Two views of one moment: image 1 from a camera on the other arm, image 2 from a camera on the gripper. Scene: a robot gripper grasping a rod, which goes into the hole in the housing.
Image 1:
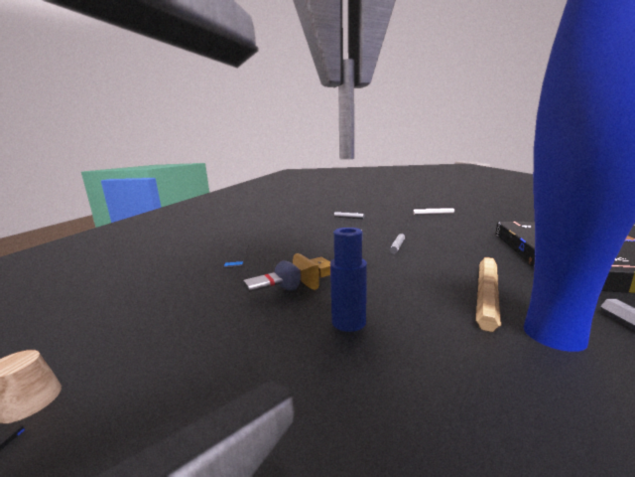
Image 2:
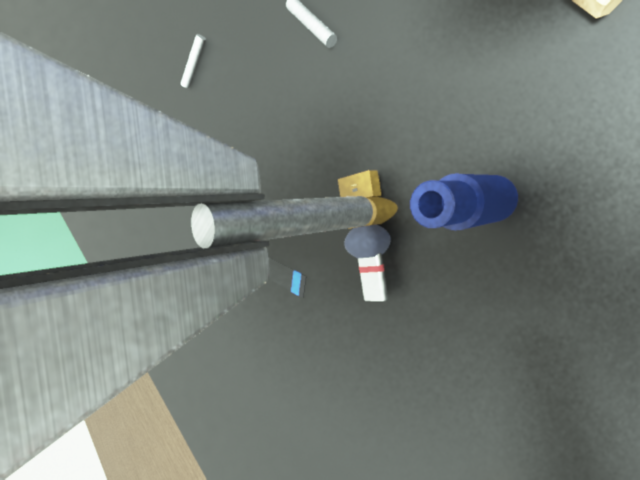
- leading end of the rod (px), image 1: (347, 159)
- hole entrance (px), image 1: (347, 230)
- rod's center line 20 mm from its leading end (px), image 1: (346, 107)
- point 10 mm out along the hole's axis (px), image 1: (347, 209)
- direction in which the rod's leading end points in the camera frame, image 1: [0.04, 0.96, 0.29]
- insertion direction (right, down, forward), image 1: [0.04, 0.96, 0.29]
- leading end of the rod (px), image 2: (360, 211)
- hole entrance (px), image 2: (430, 204)
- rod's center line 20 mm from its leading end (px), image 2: (289, 217)
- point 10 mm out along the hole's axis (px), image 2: (412, 206)
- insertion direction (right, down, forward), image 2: [0.69, -0.10, 0.72]
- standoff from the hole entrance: 31.3 mm
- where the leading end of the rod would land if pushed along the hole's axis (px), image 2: (430, 204)
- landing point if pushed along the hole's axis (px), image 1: (347, 230)
